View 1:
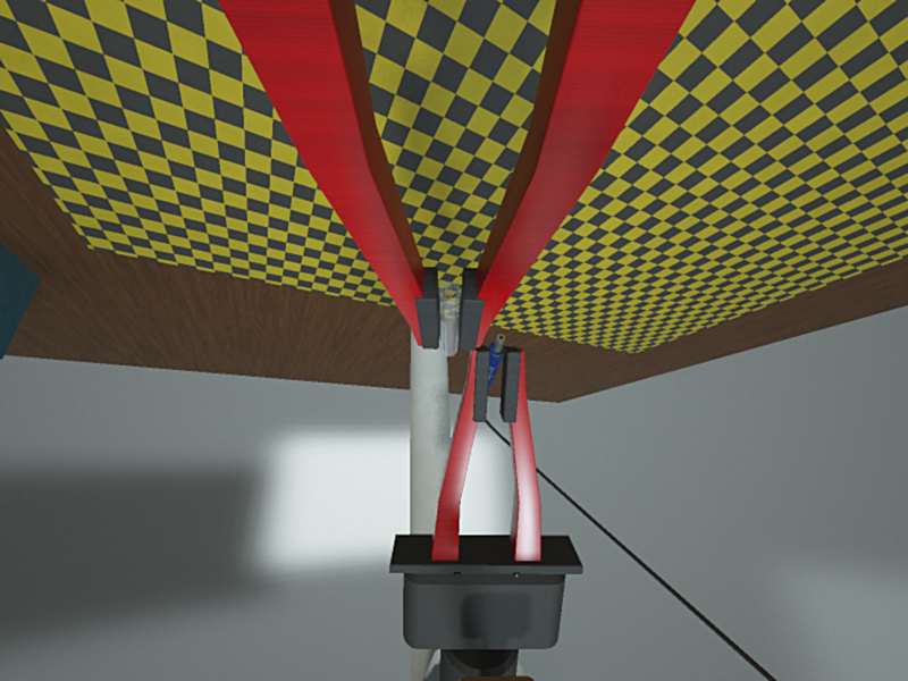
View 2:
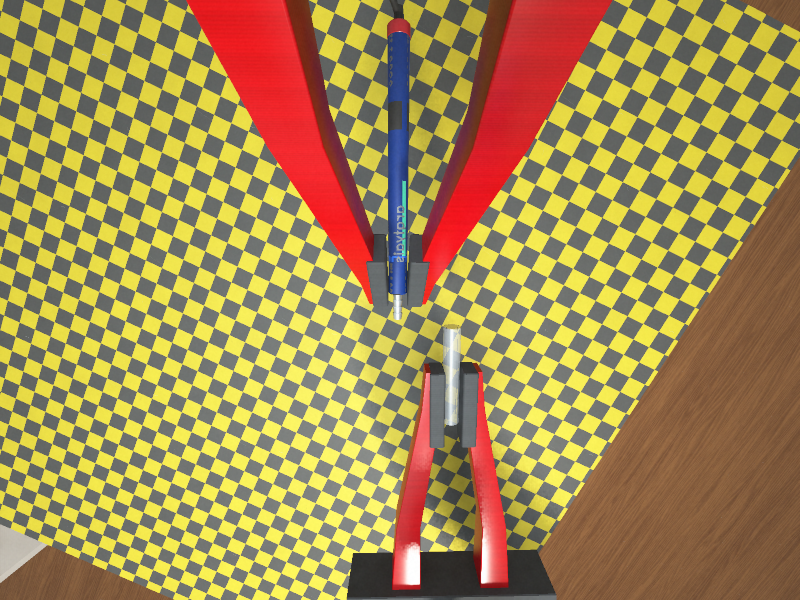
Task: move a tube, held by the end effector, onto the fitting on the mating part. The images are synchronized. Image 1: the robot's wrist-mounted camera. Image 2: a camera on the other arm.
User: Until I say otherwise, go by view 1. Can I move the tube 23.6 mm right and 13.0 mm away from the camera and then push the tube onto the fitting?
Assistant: Yes. It's already straight, so go ahead.

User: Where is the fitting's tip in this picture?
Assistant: (501, 337)

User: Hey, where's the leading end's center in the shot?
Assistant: (448, 348)

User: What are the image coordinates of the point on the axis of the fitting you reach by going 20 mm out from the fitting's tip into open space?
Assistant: (508, 316)

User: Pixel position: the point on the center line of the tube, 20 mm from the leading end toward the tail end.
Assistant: (449, 330)

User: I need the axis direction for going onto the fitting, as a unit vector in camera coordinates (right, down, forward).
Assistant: [-0.04, 0.45, 0.89]

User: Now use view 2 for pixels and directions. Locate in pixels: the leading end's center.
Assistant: (452, 326)

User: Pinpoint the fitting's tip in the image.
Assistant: (397, 318)

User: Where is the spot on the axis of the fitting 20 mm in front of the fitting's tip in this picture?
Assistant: (397, 356)

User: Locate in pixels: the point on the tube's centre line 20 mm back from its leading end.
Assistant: (451, 365)

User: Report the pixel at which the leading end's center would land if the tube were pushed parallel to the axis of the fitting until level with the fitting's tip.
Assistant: (452, 323)

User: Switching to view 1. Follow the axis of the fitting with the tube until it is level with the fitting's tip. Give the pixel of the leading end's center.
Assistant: (448, 350)
